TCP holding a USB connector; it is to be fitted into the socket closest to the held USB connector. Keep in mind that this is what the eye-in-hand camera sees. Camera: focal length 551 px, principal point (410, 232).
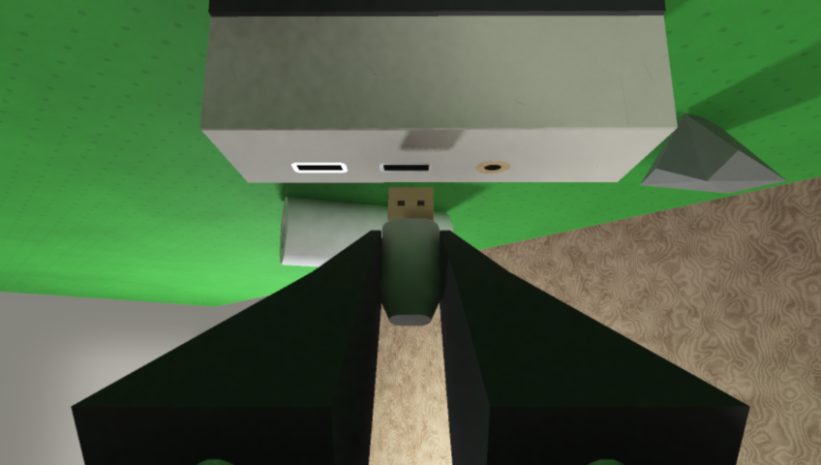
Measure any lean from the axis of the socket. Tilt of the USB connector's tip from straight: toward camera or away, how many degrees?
Away, 22°

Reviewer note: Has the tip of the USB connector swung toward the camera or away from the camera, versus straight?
The tip has swung 22° away from the camera.

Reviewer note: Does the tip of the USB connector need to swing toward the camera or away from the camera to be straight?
The tip needs to swing 22° toward the camera.

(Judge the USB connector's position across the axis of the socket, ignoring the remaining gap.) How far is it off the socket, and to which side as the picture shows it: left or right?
1 mm to the right
